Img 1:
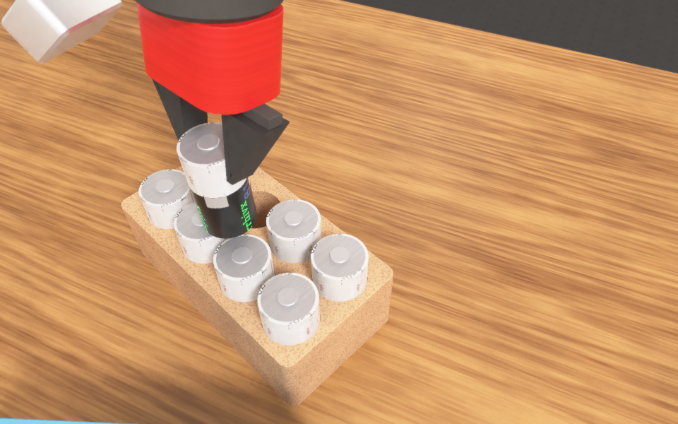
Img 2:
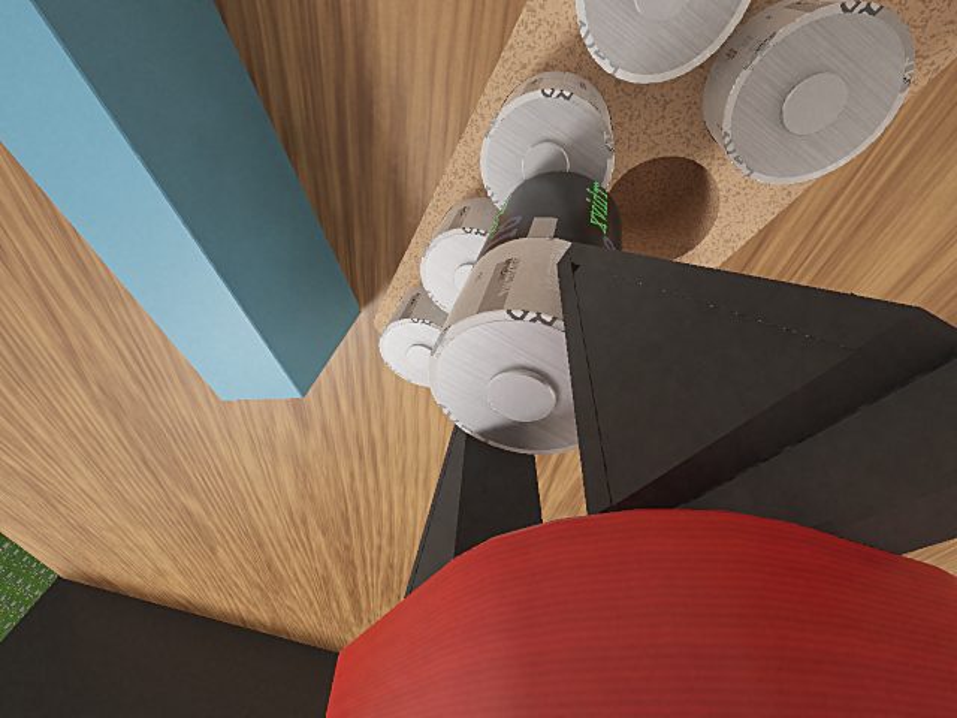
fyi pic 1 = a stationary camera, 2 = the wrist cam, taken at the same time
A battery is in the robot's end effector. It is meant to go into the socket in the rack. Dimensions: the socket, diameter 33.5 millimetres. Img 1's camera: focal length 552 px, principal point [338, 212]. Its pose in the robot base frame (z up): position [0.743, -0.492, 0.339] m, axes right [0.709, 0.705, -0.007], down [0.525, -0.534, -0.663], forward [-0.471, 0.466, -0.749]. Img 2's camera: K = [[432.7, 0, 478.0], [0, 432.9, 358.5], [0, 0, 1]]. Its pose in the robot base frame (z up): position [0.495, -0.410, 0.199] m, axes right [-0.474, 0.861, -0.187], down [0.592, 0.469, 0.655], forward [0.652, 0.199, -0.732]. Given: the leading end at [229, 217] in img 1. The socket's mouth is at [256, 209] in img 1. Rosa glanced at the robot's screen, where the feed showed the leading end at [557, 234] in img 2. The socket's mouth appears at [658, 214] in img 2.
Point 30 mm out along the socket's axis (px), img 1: [250, 177]
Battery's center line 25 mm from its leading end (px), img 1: [221, 189]
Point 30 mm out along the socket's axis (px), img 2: [672, 263]
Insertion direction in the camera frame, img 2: [0.19, -0.66, 0.73]
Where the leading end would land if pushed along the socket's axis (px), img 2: [561, 199]
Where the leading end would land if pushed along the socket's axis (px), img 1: [235, 241]
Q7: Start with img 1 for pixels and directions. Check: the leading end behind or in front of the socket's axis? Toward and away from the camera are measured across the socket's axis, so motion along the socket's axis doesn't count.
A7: In front
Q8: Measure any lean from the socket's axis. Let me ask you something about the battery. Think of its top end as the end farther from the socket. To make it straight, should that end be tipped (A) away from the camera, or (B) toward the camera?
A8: A
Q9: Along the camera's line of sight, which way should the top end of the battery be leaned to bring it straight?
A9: Away from the camera
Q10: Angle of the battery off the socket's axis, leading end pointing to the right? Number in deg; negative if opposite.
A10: 2
